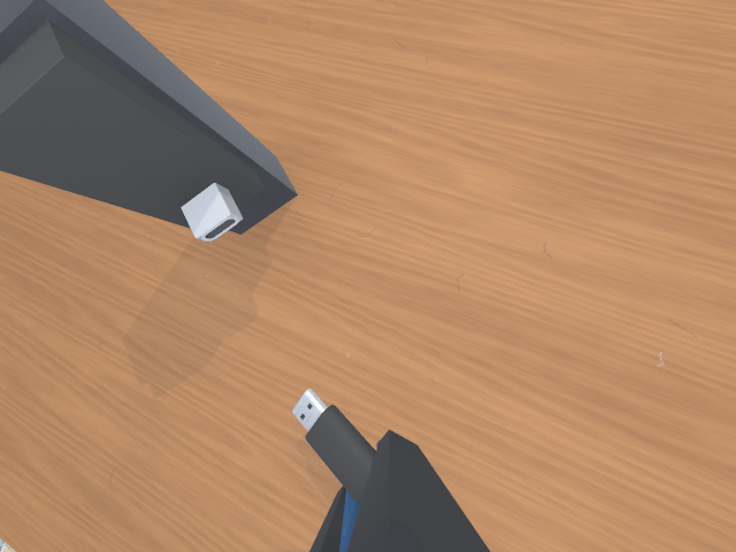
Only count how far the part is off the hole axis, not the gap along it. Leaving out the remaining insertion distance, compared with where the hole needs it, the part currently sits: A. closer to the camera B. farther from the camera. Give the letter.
B

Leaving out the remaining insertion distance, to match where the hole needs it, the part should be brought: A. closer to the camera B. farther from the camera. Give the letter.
A

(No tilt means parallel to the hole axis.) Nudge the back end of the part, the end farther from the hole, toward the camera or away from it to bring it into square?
Away from it

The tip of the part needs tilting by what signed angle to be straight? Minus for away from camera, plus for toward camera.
+17.5°

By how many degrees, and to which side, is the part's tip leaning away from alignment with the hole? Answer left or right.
13.2 degrees, left

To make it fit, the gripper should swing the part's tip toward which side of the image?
Right
